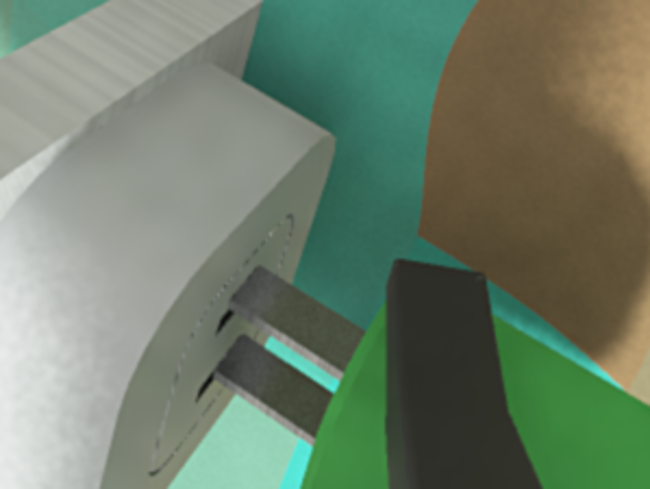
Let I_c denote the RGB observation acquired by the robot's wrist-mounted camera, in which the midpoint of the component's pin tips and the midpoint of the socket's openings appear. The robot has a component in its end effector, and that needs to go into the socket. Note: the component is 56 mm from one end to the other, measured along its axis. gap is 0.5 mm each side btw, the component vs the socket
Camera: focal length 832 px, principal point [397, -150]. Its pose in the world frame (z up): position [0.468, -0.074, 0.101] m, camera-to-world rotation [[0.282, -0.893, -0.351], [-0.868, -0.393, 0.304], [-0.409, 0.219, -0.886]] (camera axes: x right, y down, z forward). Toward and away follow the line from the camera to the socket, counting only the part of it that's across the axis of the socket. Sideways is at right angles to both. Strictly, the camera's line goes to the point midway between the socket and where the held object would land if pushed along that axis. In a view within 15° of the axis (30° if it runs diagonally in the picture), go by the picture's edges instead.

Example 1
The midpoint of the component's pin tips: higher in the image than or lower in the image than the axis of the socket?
Higher
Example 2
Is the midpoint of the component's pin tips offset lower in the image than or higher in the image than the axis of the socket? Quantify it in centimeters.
0.22 cm higher
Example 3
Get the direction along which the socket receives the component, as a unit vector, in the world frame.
[0.00, 1.00, 0.00]
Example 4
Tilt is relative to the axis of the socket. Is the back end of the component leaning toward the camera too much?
Yes
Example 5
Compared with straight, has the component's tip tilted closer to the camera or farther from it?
Farther from the camera.
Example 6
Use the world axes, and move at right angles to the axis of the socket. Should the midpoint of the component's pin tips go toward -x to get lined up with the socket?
Yes
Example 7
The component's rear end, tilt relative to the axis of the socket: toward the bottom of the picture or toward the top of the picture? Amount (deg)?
1° up
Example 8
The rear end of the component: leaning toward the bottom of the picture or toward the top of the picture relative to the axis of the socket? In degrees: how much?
1° up
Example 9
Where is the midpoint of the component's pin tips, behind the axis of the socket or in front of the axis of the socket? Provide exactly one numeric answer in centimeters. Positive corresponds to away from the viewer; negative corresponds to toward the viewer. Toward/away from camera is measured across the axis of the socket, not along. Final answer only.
-0.37
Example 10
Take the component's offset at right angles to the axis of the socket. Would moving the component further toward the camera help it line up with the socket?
No
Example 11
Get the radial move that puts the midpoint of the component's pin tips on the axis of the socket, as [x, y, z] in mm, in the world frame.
[-4.3, 0.0, -0.4]
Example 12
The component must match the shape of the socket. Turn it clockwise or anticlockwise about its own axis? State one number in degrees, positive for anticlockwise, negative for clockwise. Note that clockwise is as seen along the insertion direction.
-2
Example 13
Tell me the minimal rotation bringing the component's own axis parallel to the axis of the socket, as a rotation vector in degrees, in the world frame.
[0, 0, -2]
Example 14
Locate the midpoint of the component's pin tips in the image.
[234, 320]
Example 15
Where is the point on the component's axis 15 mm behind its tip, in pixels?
[334, 385]
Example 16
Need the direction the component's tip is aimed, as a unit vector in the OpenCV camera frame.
[-0.88, -0.36, 0.32]
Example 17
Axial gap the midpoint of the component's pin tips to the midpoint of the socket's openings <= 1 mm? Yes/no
Yes
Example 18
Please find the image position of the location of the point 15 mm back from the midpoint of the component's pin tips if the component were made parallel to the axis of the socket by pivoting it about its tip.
[333, 389]
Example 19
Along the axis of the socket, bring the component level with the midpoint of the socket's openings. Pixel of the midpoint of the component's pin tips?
[231, 318]
